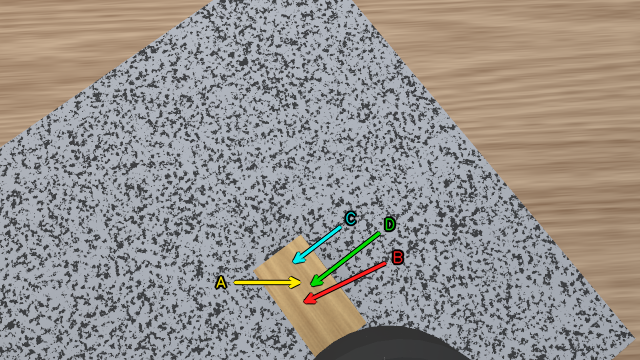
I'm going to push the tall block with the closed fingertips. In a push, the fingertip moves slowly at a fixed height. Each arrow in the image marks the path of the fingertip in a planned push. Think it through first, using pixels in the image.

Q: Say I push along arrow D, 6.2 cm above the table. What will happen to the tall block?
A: Center of mass: (311, 287)
Path: (378, 233) to (312, 284)
The push is 6.2 cm up, and the edge of the base is 1.3 cm past the center of mass.
Tipping takes table friction over about 0.2, and most tables have more.
Answer: It starts to tip over.
